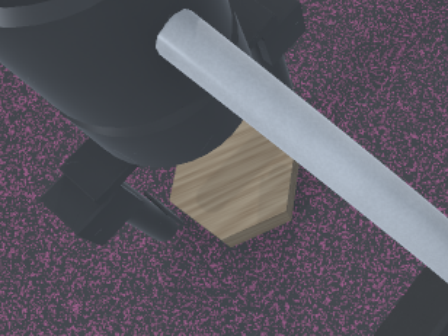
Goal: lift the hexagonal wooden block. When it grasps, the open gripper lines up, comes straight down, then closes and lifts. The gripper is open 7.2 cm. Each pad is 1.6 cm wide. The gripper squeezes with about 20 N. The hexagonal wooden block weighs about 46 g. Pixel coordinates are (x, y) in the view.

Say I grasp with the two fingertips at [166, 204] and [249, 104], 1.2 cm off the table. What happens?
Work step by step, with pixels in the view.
Way in: clear.
The fingers overlap it by 1.1 cm from their tips.
Width at the pads: 6.2 cm
Once gripped, the pads press on it head-on.
Weight: about 46 g
Center of mass: [237, 178], 2.2 cm horizontally from the middle of where it's gripped
The pads can hold that.
Answer: It's held firmly, and lifts cleanly.
